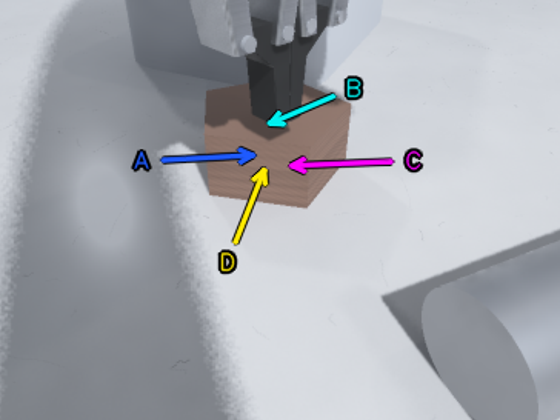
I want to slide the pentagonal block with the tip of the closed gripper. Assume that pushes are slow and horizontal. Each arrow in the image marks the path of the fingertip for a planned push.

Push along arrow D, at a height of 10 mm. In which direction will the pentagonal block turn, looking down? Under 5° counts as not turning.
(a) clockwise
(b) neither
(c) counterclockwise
b
